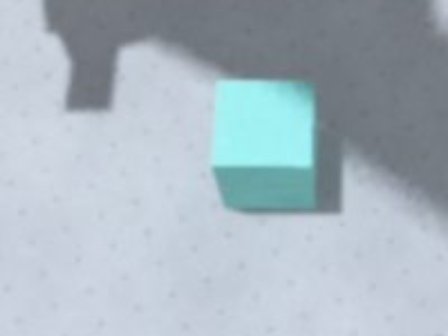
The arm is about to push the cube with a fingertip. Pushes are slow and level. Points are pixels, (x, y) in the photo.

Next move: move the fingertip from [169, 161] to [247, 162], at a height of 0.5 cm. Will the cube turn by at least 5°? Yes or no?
No
